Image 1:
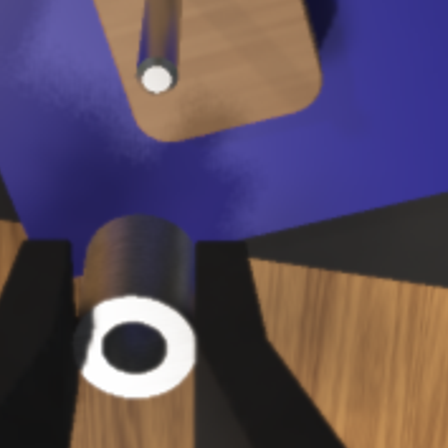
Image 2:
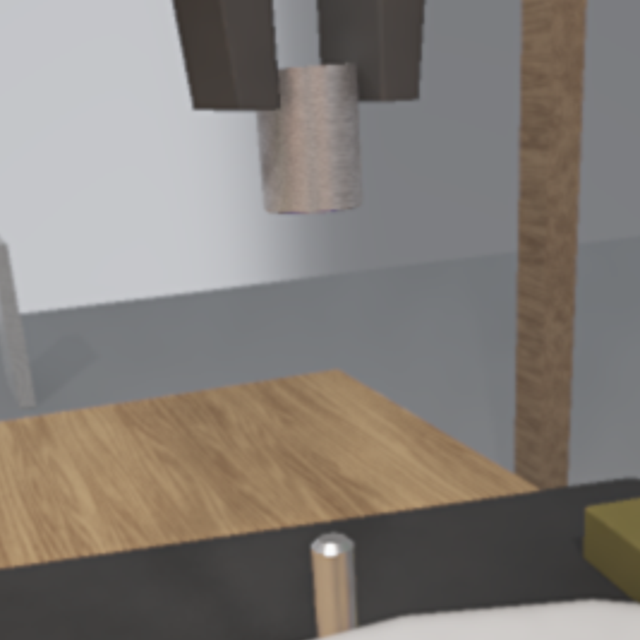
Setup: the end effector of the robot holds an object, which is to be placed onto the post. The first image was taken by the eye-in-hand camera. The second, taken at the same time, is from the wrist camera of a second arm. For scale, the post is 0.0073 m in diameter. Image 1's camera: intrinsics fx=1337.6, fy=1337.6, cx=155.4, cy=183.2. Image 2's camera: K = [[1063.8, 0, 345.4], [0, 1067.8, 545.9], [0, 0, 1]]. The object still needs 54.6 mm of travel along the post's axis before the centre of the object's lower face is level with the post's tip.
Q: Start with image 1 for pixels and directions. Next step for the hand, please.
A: It's lined up and straight, so push it straight on.
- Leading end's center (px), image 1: (141, 260)
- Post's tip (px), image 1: (156, 79)
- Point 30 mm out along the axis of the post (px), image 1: (149, 167)
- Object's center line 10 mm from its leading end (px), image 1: (137, 304)
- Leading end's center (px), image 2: (313, 207)
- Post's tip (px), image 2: (332, 538)
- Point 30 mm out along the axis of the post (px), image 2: (322, 367)
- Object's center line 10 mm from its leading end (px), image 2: (308, 136)
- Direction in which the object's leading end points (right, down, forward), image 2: [0.05, 0.91, 0.41]
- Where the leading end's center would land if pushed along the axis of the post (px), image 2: (333, 539)
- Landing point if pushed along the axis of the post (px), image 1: (156, 81)
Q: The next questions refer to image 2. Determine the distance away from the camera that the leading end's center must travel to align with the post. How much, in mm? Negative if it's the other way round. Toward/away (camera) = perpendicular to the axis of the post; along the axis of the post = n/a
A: +0.3
